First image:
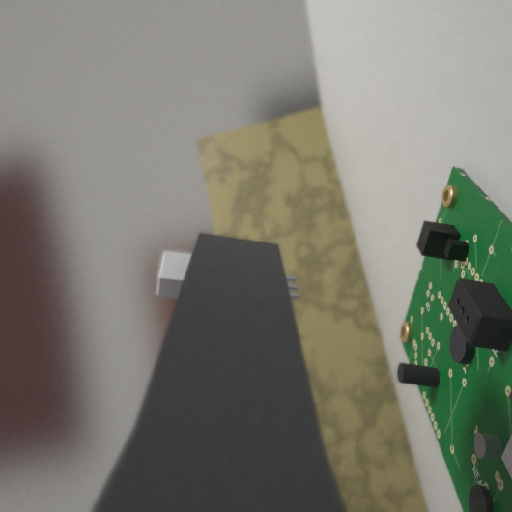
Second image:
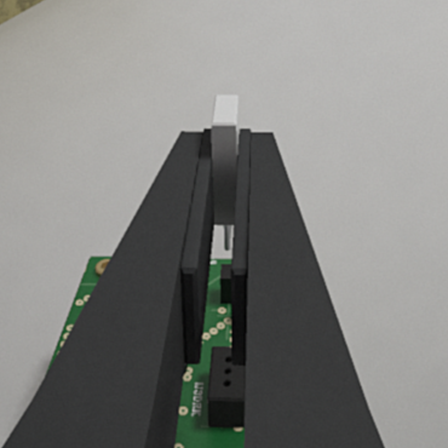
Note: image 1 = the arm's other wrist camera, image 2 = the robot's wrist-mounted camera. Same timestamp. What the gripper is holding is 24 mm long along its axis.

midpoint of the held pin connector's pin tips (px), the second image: [228, 237]
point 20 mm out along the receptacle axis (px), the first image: [352, 293]
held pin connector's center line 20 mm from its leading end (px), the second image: [225, 131]
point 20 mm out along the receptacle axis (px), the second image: [226, 282]
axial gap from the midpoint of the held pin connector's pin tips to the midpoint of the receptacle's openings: 30.0 mm
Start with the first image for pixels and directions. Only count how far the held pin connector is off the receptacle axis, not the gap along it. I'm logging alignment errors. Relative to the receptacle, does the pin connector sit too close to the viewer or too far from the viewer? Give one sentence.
It sits too close to the viewer.
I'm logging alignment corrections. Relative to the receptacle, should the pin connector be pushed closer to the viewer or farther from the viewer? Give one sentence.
It should be pushed farther from the viewer.
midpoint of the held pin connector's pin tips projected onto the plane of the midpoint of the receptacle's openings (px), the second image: [229, 376]
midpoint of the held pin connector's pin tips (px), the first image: [297, 287]
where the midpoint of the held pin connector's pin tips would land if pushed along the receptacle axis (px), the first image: [465, 312]
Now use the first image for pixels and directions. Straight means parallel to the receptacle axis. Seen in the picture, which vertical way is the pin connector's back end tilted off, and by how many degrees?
Down, 2°
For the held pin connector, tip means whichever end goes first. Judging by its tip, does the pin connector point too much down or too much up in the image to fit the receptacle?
up
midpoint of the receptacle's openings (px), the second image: [227, 370]
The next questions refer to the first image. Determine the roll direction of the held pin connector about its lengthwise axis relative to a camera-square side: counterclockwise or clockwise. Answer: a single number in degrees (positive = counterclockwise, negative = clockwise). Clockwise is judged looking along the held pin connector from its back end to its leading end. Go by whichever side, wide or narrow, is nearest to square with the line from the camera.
-33
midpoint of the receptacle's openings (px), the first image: [462, 310]
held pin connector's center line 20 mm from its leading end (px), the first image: [183, 274]
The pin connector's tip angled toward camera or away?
away
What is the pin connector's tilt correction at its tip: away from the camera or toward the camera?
The tip needs 2° toward the camera.
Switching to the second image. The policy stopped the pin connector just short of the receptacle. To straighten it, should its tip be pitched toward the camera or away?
Its tip should be pitched toward the camera.
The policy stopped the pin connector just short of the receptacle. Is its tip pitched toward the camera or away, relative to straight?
Its tip is pitched away from the camera.
